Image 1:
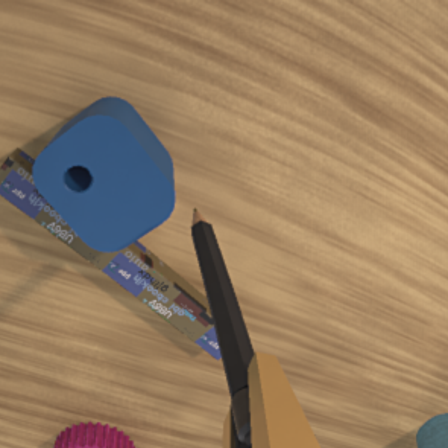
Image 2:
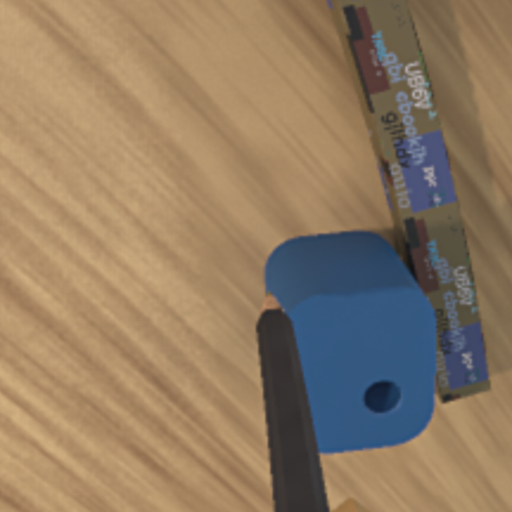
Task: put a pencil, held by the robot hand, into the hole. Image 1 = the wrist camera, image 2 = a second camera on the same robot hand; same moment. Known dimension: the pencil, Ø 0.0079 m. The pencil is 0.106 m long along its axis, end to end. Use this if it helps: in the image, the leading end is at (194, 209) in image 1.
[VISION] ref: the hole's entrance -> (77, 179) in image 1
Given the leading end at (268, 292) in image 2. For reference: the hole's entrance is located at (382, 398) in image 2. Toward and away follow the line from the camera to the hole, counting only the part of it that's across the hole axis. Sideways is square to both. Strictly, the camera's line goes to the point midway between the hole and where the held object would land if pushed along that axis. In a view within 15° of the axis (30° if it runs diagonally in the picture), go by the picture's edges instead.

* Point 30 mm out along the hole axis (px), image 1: (62, 211)
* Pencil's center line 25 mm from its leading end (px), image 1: (204, 239)
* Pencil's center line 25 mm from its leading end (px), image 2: (276, 336)
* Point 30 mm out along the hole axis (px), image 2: (410, 467)
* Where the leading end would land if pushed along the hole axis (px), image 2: (268, 292)
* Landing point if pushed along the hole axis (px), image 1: (194, 208)
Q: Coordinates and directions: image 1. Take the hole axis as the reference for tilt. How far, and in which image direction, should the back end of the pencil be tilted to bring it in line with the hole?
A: 4° to the left
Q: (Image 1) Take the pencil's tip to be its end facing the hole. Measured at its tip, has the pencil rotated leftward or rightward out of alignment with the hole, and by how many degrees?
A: Leftward, 4°
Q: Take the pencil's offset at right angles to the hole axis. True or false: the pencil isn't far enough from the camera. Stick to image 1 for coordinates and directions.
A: False
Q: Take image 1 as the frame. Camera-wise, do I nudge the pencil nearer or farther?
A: nearer
